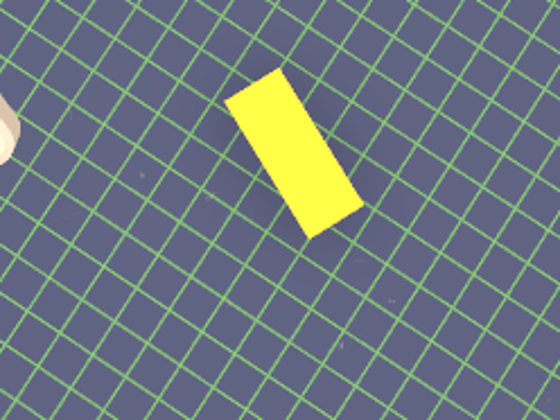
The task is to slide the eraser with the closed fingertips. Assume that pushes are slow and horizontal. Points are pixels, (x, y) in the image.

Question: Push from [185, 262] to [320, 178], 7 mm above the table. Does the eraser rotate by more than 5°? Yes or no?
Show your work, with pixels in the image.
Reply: In the image, it goes mostly right.
The center of mass is at [293, 153].
The push's line passes below the center of mass.
Pushing right, below the center of mass, turns it counterclockwise.
Answer: Yes
